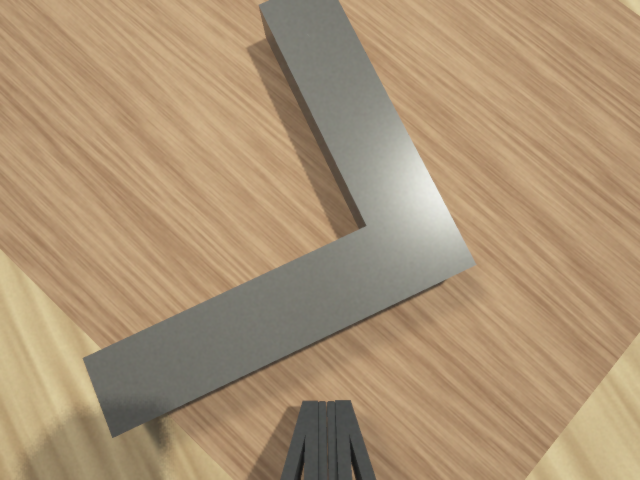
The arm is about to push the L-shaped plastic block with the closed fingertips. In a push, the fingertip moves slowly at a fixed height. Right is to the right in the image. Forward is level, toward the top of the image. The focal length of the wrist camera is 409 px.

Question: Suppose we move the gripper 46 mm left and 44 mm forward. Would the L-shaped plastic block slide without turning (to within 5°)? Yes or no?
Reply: No

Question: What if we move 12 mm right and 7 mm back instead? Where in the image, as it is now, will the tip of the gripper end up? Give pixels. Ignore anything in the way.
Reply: [369, 432]
